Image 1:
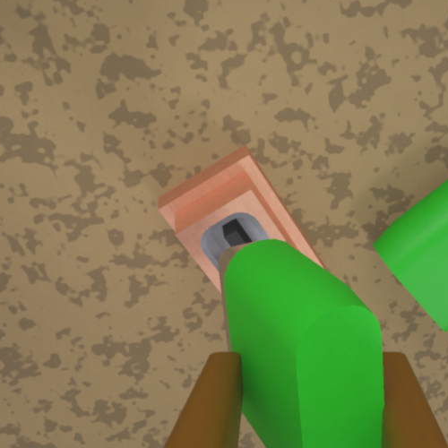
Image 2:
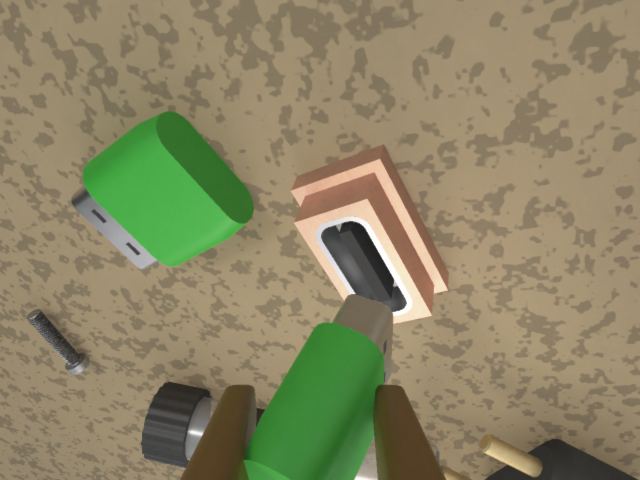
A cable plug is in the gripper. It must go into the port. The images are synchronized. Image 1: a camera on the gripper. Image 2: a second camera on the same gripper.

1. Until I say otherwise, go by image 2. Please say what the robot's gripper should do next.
Swing the cable plug's tail end 14° right and 11° closer to the camera, pivoting on its leading end. Roll it 28° counterclockwise, as seen from its tail end. Shift the cable plug 3 mm left and 2 mm closer to the camera. Then slide it straight in.
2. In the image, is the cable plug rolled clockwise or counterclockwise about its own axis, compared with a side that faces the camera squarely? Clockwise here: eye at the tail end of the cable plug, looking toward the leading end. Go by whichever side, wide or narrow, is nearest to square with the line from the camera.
Counterclockwise
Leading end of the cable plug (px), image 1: [248, 310]
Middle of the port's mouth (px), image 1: [257, 272]
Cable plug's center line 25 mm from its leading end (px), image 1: [327, 394]
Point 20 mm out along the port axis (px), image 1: [275, 345]
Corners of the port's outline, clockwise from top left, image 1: [200, 238], [244, 211], [309, 303], [268, 327]
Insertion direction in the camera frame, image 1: [-0.21, -0.40, 0.89]
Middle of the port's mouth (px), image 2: [365, 270]
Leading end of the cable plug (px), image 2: [370, 337]
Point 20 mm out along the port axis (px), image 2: [345, 356]
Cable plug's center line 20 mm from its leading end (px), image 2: [313, 446]
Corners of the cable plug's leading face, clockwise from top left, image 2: [346, 289], [394, 306], [390, 379], [349, 363]
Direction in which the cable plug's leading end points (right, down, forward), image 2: [0.45, -0.67, 0.59]
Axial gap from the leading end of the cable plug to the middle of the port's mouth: 14 mm
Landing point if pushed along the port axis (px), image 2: [380, 281]
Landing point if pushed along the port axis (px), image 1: [239, 264]
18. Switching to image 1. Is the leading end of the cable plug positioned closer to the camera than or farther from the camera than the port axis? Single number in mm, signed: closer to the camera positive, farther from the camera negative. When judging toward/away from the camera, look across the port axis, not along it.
2
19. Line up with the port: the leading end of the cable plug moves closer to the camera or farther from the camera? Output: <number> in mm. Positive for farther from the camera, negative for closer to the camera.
2
